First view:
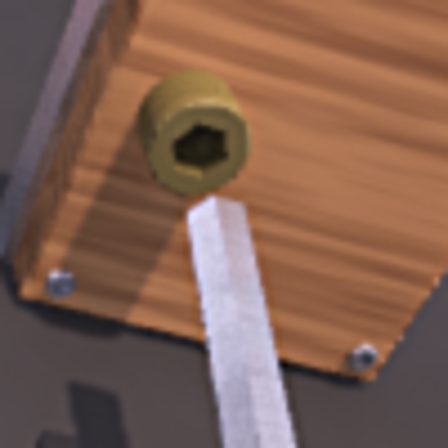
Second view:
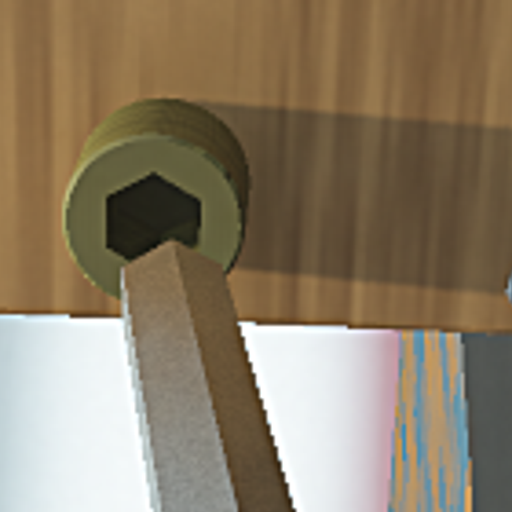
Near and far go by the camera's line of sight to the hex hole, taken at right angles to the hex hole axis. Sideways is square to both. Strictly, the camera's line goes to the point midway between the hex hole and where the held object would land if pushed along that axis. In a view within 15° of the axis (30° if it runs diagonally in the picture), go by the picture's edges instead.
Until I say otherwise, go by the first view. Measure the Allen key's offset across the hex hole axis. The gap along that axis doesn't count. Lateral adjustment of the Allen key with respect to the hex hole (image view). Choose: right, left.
Right
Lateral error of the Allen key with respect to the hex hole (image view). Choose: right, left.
Left
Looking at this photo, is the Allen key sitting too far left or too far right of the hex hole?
It's sitting too far left.
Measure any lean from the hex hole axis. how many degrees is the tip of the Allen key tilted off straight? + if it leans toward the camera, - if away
+6°
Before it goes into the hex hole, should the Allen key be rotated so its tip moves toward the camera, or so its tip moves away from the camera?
It should be rotated so its tip moves away from the camera.
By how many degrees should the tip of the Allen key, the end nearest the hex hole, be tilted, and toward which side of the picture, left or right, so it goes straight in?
7° to the left
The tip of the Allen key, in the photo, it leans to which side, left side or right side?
right
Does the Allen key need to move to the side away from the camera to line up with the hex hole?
No
